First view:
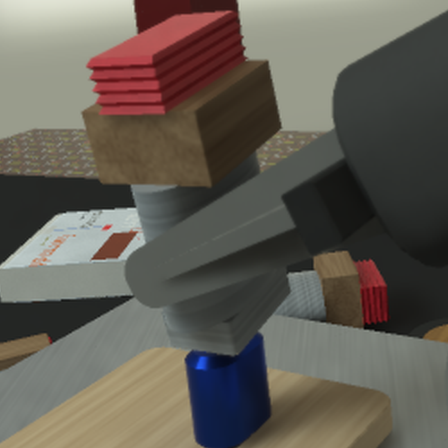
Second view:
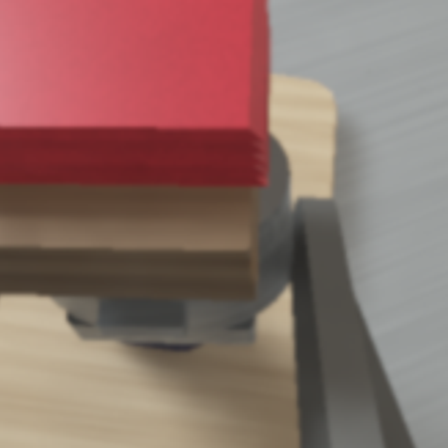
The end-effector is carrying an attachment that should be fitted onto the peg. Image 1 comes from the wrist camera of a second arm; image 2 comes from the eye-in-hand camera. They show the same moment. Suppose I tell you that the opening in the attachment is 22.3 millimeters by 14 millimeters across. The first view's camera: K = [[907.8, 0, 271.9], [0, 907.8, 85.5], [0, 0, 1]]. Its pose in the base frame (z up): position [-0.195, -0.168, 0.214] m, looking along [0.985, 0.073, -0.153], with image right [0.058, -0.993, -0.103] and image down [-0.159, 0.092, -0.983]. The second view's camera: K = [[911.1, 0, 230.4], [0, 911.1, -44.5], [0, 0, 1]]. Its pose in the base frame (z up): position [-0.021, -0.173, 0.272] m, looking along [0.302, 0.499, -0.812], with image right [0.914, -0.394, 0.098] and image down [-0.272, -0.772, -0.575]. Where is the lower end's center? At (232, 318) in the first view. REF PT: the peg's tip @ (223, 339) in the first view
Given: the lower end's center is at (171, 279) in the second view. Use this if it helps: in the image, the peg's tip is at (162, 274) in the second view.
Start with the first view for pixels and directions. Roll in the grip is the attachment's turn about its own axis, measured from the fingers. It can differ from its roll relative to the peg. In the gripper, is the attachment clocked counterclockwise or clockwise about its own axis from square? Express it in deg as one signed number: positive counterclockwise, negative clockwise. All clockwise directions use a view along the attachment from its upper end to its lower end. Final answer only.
0
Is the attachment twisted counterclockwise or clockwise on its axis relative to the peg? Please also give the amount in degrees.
4° counterclockwise
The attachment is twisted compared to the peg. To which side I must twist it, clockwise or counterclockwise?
Clockwise
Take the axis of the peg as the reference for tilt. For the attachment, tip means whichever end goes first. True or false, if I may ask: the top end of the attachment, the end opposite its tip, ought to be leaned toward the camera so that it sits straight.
False
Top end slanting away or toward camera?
toward
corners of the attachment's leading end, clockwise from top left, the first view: (227, 284), (293, 291), (237, 357), (167, 347)
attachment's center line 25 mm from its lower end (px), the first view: (209, 219)
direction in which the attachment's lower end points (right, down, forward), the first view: [0.19, 0.94, 0.28]
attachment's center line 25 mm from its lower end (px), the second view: (147, 219)
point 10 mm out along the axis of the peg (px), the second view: (164, 254)
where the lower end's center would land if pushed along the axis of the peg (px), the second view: (169, 288)
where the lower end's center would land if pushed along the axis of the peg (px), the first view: (234, 338)
